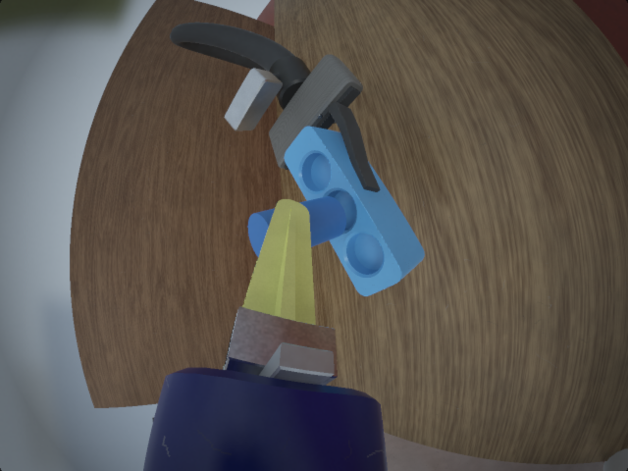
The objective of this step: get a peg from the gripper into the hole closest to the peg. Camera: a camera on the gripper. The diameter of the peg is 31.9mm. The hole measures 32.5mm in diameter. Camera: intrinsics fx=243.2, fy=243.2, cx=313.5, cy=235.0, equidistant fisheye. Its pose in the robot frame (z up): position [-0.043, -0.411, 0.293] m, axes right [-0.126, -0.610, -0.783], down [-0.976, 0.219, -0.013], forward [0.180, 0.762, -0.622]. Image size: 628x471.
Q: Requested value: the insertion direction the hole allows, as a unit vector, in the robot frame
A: [0.23, 0.09, -0.97]
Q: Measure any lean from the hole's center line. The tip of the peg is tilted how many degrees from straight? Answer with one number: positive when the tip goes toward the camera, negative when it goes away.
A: +7°
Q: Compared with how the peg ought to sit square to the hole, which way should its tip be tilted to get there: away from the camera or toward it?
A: Away from the camera
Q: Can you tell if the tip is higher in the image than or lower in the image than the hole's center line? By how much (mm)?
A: 3 mm lower
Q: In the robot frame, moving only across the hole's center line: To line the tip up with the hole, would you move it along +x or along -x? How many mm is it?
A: 3 mm +x
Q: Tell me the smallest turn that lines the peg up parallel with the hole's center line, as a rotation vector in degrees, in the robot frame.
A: [7, 2, 2]
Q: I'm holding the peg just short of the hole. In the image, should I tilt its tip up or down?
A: Down
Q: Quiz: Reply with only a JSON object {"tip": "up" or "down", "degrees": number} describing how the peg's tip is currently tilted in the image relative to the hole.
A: {"tip": "up", "degrees": 3}
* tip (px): [330, 217]
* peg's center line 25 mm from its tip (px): [305, 224]
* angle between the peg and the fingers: 50°
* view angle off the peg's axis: 47°
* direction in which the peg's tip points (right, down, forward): [0.74, -0.26, 0.62]
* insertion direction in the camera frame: [0.67, -0.20, 0.71]
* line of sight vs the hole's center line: 38°
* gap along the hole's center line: 8 mm
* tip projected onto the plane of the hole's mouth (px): [336, 215]
